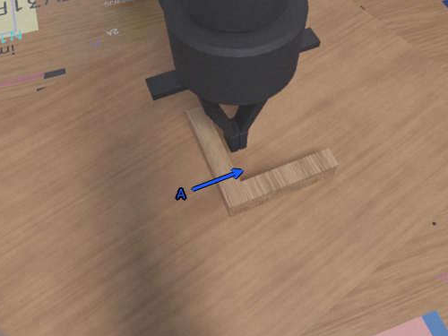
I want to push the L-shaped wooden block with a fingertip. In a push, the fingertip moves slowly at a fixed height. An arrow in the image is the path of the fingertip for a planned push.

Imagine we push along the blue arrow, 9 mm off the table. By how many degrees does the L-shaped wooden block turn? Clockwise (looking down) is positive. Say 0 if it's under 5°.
0
